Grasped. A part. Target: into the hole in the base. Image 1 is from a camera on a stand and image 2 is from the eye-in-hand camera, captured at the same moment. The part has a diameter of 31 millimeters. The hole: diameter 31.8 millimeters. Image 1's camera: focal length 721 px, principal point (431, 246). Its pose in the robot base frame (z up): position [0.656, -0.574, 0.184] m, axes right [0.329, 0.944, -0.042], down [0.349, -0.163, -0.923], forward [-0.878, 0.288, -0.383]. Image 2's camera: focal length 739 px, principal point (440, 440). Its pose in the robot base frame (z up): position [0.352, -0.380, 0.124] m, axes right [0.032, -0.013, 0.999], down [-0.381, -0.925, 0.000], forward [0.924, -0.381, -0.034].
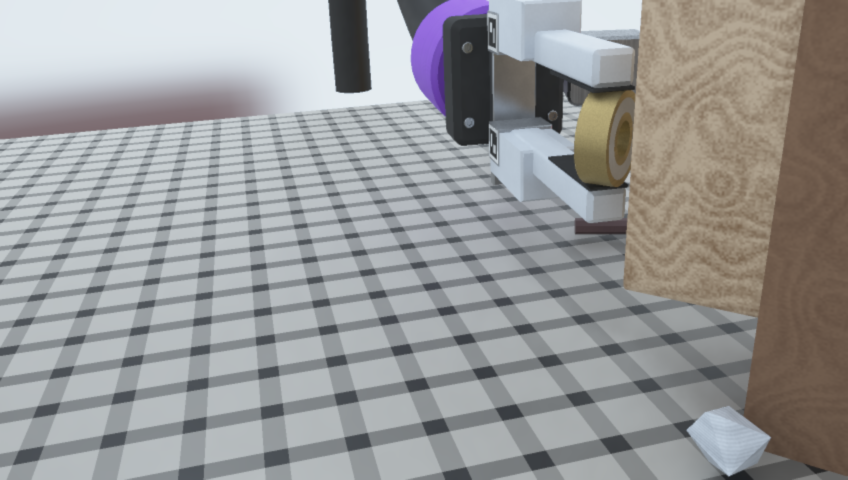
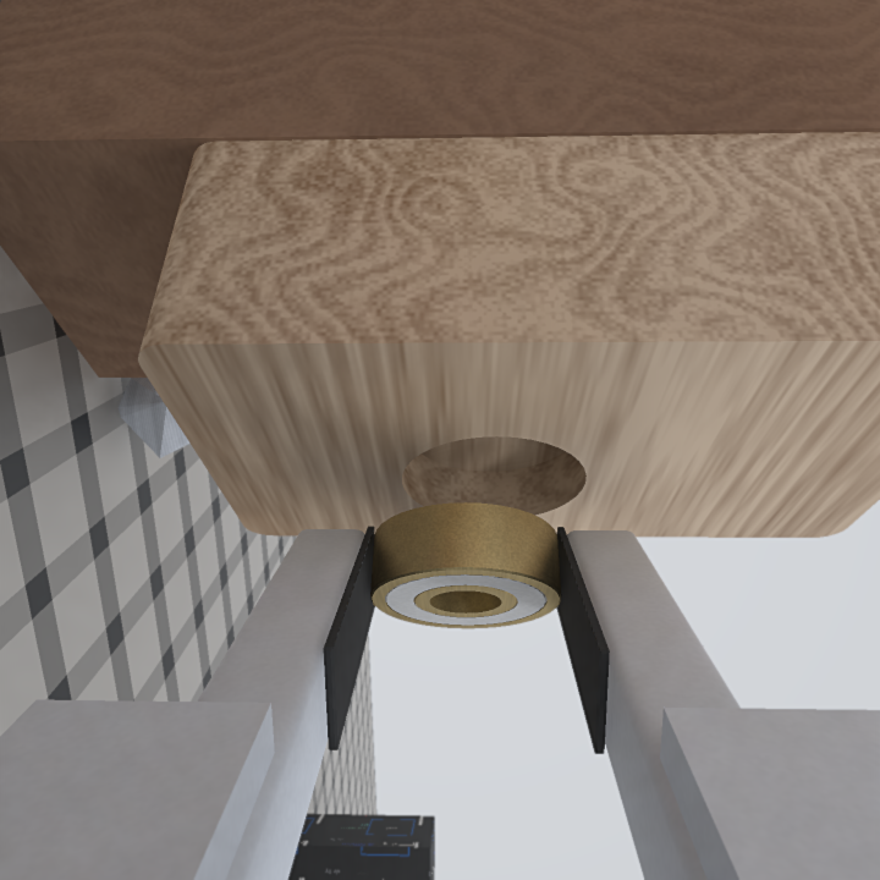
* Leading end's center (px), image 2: (465, 541)
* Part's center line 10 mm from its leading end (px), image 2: (465, 598)
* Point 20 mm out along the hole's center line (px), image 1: (597, 119)
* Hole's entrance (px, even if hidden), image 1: (658, 125)
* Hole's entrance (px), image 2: (493, 482)

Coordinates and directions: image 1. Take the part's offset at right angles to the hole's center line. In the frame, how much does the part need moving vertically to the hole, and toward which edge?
5.3 mm, toward the top edge

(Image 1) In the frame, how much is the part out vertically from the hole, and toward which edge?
5.3 mm, toward the bottom edge
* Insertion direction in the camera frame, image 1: [0.84, 0.18, -0.52]
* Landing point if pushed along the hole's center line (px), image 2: (465, 489)
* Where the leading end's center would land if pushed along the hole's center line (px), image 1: (654, 142)
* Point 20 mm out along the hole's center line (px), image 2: (495, 594)
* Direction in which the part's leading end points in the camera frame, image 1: [0.84, 0.18, -0.52]
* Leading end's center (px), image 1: (623, 139)

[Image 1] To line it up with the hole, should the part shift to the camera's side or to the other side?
the other side

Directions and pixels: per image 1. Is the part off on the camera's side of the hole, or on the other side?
the camera's side
